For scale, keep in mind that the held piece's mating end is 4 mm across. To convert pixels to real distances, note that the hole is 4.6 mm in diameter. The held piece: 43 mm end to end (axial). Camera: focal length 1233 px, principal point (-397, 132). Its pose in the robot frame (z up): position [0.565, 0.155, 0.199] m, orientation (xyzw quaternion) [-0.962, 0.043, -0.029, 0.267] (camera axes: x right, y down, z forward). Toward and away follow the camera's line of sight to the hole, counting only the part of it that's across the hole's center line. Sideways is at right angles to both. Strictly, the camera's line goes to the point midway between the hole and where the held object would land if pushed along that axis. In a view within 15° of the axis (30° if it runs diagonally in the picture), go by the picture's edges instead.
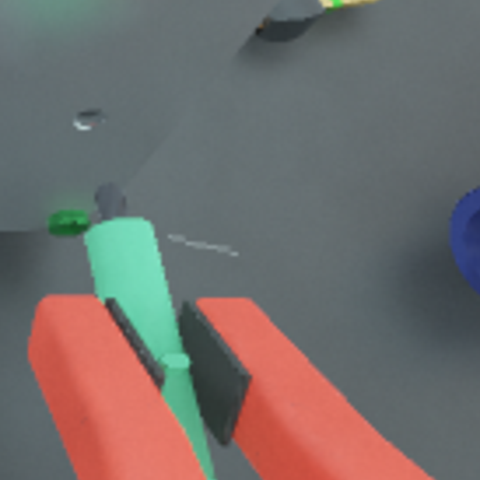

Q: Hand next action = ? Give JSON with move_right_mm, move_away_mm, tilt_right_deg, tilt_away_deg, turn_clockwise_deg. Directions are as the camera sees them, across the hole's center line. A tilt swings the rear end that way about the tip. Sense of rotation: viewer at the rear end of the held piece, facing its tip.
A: {"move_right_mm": -0.2, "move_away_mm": -0.1, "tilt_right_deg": 0, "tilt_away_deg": 0, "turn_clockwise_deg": 0}
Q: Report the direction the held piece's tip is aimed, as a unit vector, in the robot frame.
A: [0.10, 0.99, 0.00]
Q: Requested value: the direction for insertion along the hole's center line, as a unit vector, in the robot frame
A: [0.10, 1.00, 0.00]
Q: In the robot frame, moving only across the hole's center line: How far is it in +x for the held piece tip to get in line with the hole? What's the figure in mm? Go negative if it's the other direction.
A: -0.2
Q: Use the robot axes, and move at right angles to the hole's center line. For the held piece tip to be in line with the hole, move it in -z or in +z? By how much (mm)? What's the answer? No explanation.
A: 0.0 mm
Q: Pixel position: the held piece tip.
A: (107, 187)
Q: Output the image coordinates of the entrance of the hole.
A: (89, 118)
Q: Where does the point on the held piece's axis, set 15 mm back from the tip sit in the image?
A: (130, 283)
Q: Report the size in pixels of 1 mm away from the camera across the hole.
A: 3.3
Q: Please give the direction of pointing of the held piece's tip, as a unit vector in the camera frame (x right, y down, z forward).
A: [0.00, -0.86, 0.52]
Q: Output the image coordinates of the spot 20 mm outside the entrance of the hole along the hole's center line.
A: (118, 240)
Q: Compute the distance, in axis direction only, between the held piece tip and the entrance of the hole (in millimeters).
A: 11.6
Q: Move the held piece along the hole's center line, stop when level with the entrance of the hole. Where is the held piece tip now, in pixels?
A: (91, 118)
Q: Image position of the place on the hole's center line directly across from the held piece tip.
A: (105, 187)
